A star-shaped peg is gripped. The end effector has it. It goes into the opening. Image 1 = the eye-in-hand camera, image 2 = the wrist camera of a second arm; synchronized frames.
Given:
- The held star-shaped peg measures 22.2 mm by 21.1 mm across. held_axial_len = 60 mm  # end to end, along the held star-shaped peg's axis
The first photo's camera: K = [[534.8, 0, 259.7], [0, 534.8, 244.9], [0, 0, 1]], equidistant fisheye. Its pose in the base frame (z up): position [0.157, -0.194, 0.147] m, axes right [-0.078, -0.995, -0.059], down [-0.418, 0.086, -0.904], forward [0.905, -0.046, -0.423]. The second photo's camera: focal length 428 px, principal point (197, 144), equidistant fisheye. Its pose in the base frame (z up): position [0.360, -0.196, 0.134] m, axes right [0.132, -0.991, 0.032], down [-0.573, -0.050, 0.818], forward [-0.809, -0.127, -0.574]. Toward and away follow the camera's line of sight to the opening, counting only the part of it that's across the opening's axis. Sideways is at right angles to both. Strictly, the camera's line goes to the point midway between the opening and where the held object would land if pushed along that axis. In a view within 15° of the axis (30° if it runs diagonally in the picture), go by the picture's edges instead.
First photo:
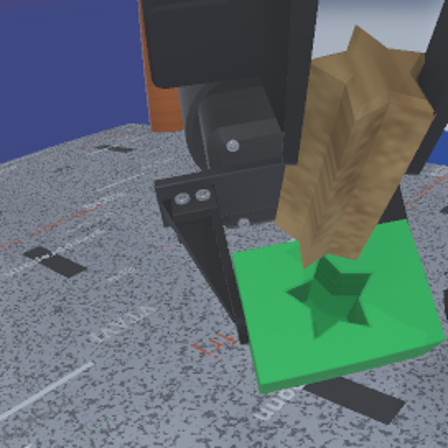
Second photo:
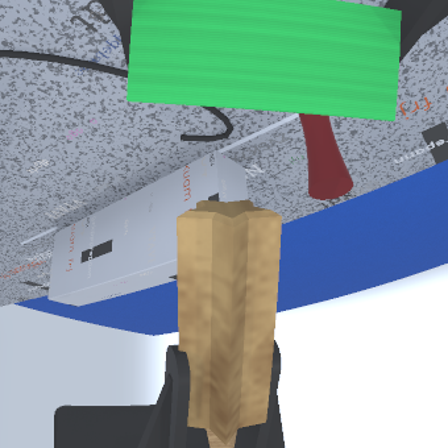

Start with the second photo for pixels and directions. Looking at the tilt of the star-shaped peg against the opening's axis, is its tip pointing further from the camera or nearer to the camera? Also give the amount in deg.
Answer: Further, 1 degree

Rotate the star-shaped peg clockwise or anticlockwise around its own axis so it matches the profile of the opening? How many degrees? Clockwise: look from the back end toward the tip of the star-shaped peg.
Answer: Anticlockwise, 1 degree

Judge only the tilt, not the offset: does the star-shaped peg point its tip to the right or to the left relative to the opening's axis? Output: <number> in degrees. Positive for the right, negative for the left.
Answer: -4

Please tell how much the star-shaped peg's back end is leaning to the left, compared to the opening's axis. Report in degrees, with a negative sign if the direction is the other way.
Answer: -4

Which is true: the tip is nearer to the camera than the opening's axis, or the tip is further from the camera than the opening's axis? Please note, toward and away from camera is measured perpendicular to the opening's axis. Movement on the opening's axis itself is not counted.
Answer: Nearer

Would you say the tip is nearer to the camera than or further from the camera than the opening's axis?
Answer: Nearer

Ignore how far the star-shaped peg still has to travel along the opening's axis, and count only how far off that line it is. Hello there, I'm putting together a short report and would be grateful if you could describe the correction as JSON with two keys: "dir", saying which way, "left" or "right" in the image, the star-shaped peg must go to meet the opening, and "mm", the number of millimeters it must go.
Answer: {"dir": "right", "mm": 2.5}
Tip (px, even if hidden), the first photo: (319, 232)
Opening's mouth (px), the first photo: (333, 295)
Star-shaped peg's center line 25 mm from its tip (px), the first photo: (339, 180)
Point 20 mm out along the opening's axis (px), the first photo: (344, 271)
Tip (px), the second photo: (228, 207)
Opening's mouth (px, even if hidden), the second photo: (247, 106)
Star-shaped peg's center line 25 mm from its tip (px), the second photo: (226, 310)
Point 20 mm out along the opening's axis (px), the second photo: (240, 189)
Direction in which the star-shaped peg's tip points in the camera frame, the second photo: [0.00, -1.00, -0.09]
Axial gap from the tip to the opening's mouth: 21.6 mm
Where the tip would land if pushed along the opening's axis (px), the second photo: (236, 107)
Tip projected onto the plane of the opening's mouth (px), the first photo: (311, 263)

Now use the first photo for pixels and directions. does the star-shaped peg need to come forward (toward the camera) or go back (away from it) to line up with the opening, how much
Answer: forward, 7.0 mm

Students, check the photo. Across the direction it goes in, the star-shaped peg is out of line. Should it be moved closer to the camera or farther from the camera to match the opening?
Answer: Closer
